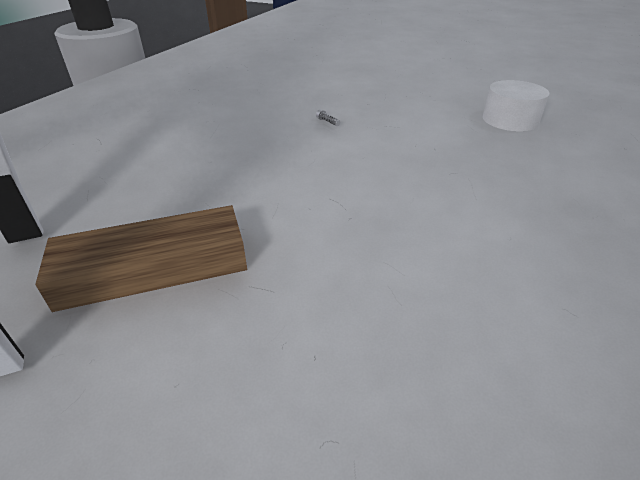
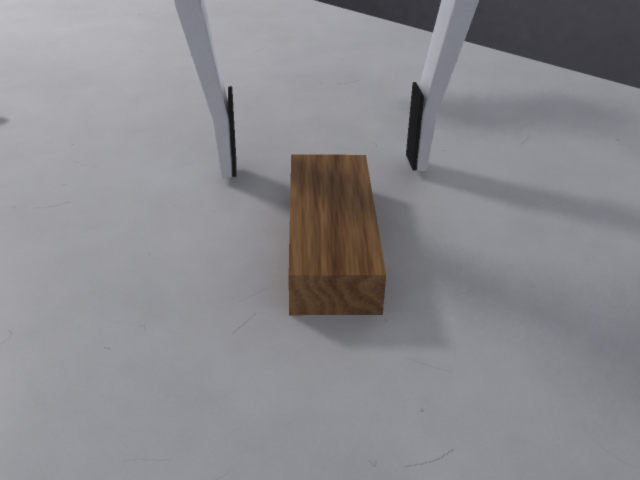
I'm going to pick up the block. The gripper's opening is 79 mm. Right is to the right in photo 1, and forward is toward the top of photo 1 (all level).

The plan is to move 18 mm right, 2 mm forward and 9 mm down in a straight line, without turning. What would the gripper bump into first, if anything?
The table
